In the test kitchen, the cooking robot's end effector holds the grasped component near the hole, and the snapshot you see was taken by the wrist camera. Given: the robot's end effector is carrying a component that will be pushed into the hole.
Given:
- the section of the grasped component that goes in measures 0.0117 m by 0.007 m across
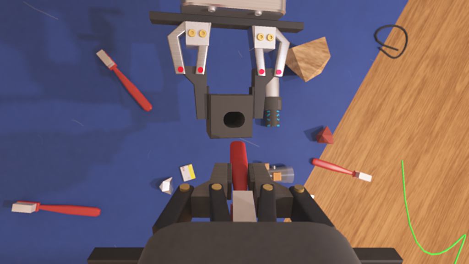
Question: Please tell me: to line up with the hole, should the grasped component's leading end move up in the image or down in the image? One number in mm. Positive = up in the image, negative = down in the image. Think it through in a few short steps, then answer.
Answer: Leading end at (237,143), hole at (234,119)
Gap along the axis ≈ 12.5 mm
Pushed straight in, it lands at (234,140)
Its miss has a component of 20.4 px down in the image
Scale that way ≈ 1.2 px/mm
Offset = 20.4 / 1.2 = 17.0 mm
Final answer: 17.0
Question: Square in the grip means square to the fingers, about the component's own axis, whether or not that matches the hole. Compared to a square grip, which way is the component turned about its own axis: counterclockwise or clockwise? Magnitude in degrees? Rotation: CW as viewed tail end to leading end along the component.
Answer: 0°
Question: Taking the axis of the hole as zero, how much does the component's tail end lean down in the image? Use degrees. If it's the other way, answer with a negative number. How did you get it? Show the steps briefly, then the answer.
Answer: Leading end at (237,143)
50 mm back along its center line: (239,178)
If it were straight, that would be at (255,162)
The difference has a component of 16.6 px down in the image
At about 1.65 px/mm, that's 16.6 / 1.65 = 10.1 mm
Its tail end leans asin(10.1 / 50) = 12° that way, so its leading end points up in the image
Final answer: 12
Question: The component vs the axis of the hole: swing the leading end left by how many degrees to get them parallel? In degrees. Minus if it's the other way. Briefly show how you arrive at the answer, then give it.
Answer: Leading end at (237,143)
50 mm back along its center line: (239,178)
If it were straight, that would be at (255,162)
The difference has a component of 15.2 px left
At about 1.67 px/mm, that's 15.2 / 1.67 = 9.1 mm
Its tail end leans asin(9.1 / 50) = 10° that way, so its leading end points right
Final answer: 10
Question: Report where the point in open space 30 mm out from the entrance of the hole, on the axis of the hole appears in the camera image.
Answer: (242,124)
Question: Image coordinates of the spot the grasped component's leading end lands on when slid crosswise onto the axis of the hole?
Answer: (237,121)
